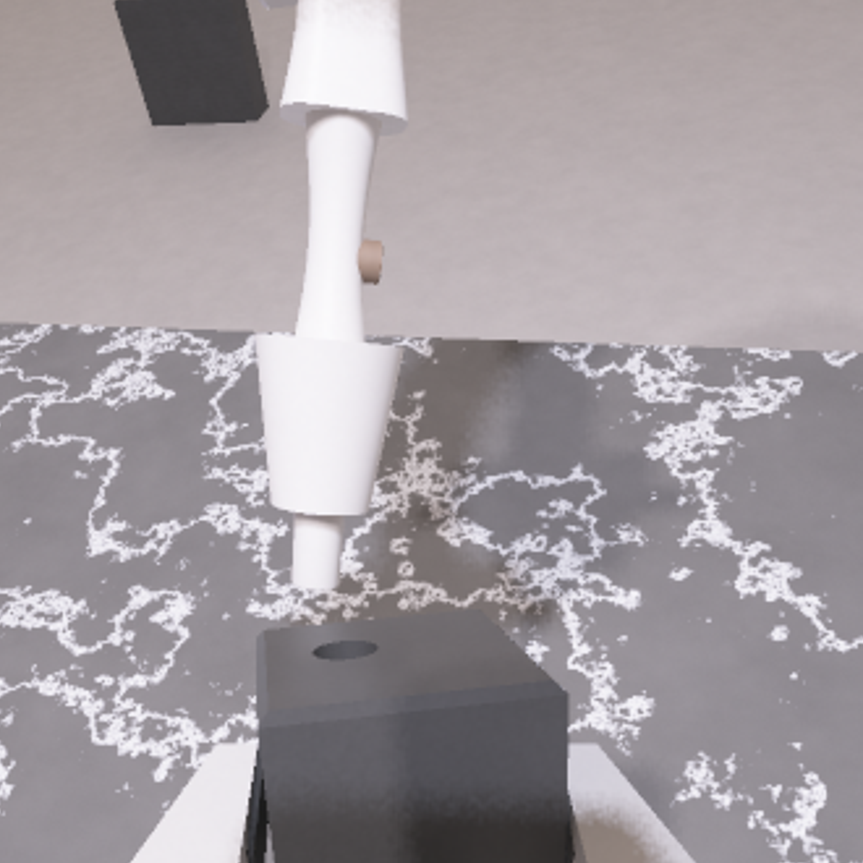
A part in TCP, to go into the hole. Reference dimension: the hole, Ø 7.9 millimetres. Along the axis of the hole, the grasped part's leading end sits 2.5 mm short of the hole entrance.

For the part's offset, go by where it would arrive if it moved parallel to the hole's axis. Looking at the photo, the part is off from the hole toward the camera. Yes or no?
No

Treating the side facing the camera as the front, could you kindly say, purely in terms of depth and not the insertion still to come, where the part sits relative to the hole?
Behind it

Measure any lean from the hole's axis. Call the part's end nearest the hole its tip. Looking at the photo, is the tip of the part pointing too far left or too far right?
It's pointing too far left.

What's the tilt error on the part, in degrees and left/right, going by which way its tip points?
9° left

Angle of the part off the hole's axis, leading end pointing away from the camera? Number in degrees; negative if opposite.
+2
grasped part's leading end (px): (315, 584)
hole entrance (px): (345, 649)
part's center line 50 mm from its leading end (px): (339, 185)
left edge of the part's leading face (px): (291, 582)
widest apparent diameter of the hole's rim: 66 px
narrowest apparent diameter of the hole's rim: 19 px
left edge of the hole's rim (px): (312, 652)
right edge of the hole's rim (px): (378, 647)
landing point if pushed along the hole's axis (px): (317, 601)
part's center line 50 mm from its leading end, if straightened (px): (278, 186)
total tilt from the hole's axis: 9°
